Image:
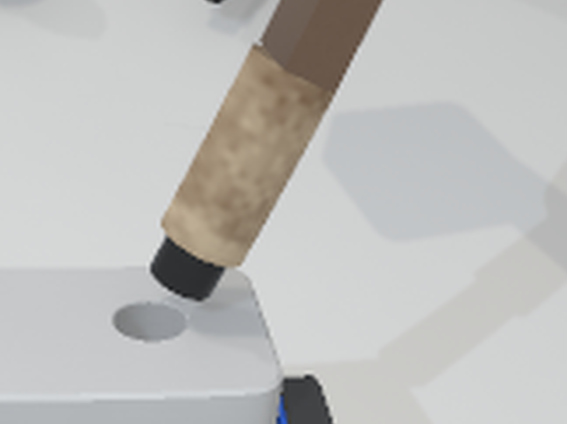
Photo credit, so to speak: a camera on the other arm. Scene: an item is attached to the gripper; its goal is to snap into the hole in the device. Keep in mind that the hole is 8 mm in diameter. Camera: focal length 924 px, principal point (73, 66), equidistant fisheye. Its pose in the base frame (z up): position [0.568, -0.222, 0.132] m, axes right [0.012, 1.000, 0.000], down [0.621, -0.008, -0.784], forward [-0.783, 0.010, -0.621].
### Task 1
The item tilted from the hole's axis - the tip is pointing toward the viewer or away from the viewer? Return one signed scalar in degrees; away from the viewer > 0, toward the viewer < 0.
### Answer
-5
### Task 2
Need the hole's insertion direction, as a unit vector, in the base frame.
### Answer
[0.36, 0.00, -0.93]
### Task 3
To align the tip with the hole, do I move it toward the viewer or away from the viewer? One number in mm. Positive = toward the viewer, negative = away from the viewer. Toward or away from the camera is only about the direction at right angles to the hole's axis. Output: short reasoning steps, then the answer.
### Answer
Tip at (179, 281), hole at (150, 319)
Gap along the axis ≈ 3.4 mm
Pushed straight in, it lands at (178, 307)
Its miss has a component of 13.1 px away from the viewer
Scale that way ≈ 4.87 px/mm
Offset = 13.1 / 4.87 = 2.7 mm
Answer: 2.7
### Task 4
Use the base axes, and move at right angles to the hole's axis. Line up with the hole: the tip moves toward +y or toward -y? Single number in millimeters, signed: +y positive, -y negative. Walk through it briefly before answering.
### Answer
Move to the right ≈ -3.0 mm, along [0.12, 0.99, 0.04]
Move away from the viewer ≈ -2.7 mm, along [-0.93, 0.12, -0.36]
y: -3.0 × 0.99 + -2.7 × 0.12 = -3.3 mm
Answer: -3.3
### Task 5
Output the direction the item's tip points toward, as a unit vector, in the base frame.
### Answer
[0.36, -0.42, -0.83]
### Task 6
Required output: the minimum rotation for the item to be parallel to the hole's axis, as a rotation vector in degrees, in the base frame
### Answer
[23, 2, 9]
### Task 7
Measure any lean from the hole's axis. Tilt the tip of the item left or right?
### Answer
Right
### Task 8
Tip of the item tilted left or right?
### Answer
Left
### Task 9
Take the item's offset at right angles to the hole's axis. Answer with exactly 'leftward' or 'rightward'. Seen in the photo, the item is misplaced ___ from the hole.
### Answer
rightward
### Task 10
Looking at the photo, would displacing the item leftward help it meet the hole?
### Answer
Yes
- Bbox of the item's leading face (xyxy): [148, 262, 209, 301]
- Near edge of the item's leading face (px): (180, 297)
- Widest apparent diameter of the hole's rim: 74 px
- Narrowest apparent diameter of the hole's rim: 39 px
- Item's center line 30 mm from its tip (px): (310, 36)
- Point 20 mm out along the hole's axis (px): (156, 149)
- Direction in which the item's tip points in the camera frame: [-0.41, 0.88, 0.23]
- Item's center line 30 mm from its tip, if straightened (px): (190, 12)
